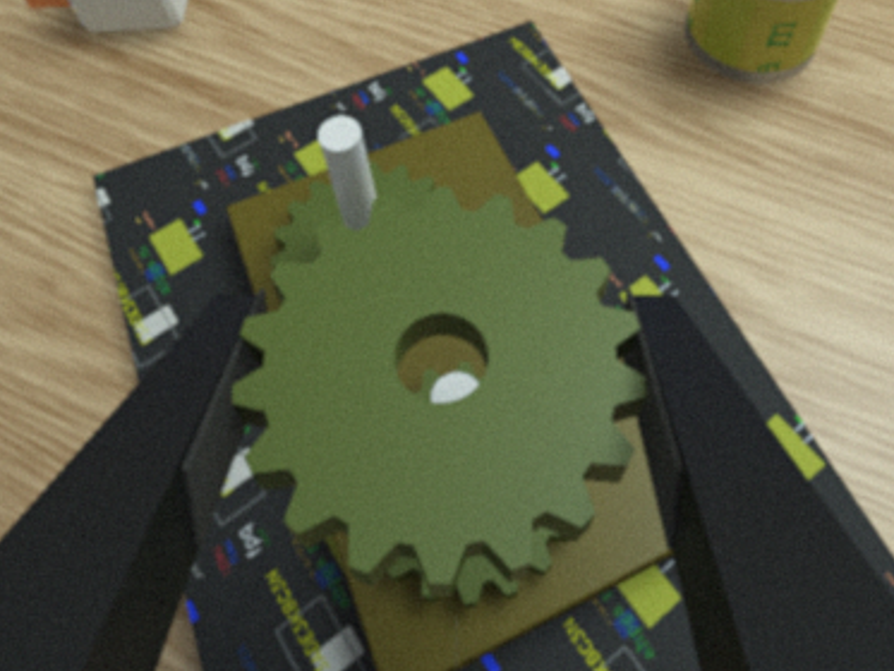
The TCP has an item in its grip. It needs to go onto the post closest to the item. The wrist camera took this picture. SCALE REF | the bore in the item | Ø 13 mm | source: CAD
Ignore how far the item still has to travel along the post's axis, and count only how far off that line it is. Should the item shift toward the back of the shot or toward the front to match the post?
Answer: Toward the back
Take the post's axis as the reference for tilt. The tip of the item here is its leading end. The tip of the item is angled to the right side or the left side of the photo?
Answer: It is angled to the left side.
